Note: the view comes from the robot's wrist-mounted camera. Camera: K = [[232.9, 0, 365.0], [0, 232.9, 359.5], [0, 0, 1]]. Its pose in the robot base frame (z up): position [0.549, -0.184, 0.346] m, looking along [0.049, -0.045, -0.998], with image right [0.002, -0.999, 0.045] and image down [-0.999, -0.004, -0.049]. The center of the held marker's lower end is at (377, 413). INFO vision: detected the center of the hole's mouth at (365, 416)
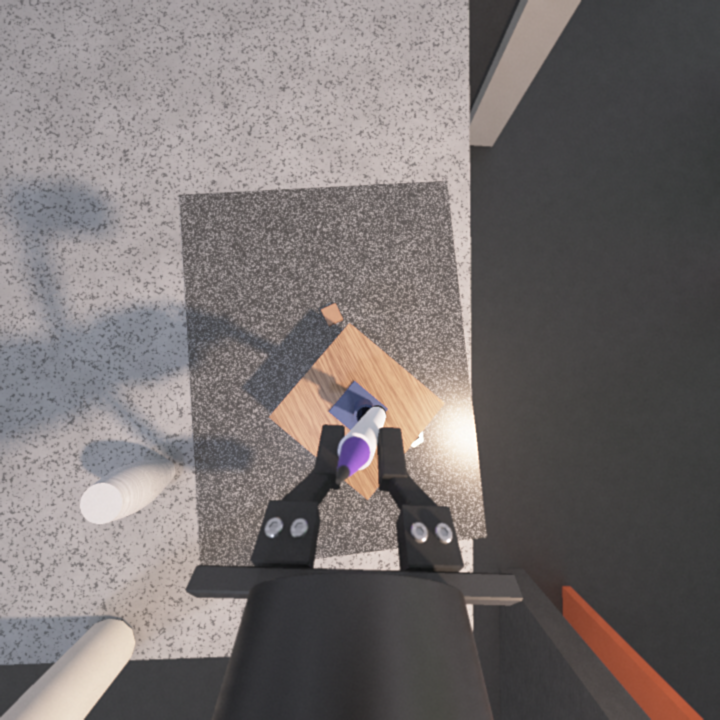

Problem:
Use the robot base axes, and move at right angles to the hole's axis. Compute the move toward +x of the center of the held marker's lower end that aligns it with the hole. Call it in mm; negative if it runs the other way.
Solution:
-4.1

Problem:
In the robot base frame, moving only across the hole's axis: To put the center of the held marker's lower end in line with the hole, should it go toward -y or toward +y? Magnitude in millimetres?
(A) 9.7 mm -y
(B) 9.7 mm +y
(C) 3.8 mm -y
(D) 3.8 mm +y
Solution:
B

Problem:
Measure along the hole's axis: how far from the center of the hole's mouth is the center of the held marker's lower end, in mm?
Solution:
Hard to tell when looking along the axis: probably 0 to 16 mm. A look from the side would settle it.

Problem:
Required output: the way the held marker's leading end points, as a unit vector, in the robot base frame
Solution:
[-0.03, -0.18, -0.98]

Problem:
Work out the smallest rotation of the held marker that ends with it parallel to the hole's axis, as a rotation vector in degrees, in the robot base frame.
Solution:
[10, -2, 0]

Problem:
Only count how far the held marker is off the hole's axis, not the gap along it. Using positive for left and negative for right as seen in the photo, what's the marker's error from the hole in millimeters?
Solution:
-9.7 mm

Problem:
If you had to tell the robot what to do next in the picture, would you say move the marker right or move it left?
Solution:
I'd say move it left.

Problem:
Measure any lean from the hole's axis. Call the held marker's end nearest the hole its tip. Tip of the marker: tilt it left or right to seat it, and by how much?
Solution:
Left by 10°

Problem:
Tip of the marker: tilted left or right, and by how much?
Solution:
Right by 10°

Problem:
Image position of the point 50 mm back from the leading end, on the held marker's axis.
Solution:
(371, 425)

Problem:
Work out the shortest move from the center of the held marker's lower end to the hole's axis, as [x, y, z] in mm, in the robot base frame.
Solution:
[-4.1, 9.7, 0.0]

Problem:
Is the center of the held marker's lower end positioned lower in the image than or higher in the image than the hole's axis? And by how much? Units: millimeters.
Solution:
higher, 4.1 mm

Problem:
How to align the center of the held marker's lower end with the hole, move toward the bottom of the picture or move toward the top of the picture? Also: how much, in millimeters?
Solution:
down, 4.1 mm

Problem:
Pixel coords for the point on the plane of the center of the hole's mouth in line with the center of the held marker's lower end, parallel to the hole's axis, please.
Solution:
(376, 411)

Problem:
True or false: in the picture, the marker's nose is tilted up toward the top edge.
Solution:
False

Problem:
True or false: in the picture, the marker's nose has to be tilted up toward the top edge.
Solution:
True

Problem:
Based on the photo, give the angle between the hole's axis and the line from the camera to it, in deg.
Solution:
11 degrees
